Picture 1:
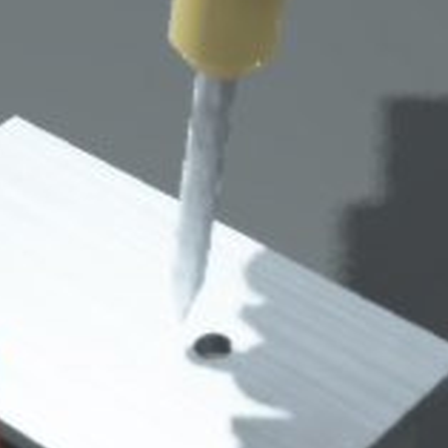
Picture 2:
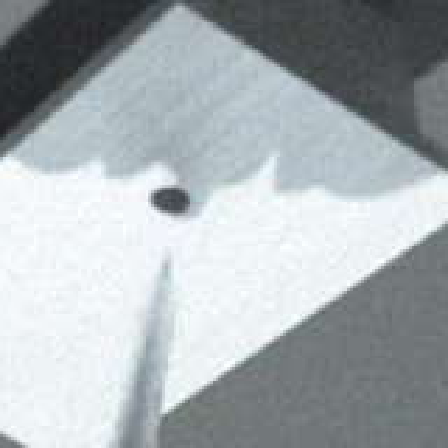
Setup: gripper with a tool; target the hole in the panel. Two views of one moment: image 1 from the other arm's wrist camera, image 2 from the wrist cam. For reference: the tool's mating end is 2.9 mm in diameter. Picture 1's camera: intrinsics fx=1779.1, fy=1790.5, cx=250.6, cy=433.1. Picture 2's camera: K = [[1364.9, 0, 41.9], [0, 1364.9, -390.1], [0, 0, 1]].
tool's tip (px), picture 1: (180, 323)
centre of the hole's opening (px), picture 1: (212, 345)
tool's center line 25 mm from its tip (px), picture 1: (223, 33)
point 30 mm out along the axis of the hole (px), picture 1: (202, 17)
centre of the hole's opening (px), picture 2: (170, 200)
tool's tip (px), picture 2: (169, 249)
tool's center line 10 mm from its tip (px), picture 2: (148, 359)
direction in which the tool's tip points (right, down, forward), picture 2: [0.23, -0.33, 0.91]
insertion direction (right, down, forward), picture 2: [0.11, -0.48, 0.87]
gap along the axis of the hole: 2.4 mm
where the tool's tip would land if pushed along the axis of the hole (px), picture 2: (169, 222)
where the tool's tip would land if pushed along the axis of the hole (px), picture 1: (181, 345)

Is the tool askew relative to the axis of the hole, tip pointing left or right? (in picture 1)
left

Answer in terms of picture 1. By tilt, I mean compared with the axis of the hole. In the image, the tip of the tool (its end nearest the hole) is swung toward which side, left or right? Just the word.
left

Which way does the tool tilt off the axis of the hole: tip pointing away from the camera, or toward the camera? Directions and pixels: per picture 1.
toward

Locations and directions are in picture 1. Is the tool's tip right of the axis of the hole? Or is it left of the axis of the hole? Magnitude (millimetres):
left, 2.5 mm

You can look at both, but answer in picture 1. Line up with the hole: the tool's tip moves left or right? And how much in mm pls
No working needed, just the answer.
right, 2.5 mm
